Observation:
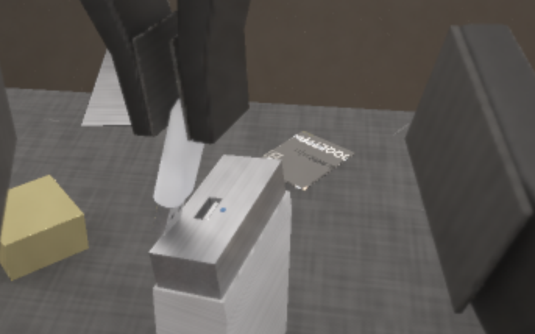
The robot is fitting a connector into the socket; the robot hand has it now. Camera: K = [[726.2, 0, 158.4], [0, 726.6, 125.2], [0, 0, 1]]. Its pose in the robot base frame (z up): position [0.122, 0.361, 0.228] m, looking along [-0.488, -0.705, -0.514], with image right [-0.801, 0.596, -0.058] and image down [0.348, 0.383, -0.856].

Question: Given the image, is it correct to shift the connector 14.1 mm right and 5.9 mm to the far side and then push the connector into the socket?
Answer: Not yet. Tilt the connector's back end 20° left and 6° to the far side, pivoting on its tip. Then make that move, and slide it straight in.

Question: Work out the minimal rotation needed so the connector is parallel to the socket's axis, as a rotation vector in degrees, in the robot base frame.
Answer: [15, 14, 1]

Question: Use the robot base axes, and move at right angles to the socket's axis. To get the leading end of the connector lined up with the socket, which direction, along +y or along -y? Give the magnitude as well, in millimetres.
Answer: 2.3 mm +y

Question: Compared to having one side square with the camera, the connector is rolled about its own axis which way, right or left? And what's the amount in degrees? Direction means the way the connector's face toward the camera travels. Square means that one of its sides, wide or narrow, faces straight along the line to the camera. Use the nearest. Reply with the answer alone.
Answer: 19° left

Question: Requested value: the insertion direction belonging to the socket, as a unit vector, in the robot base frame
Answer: [-0.06, 0.13, -0.99]

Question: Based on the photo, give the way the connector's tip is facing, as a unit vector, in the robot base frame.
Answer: [0.18, -0.14, -0.97]

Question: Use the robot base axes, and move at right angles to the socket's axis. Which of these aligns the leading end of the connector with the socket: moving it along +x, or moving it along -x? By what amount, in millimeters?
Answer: 15.1 mm -x
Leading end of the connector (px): [166, 223]
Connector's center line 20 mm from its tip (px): [178, 173]
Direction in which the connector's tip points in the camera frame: [-0.17, 0.84, 0.51]
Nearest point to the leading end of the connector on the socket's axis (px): [207, 204]
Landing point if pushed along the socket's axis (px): [167, 227]
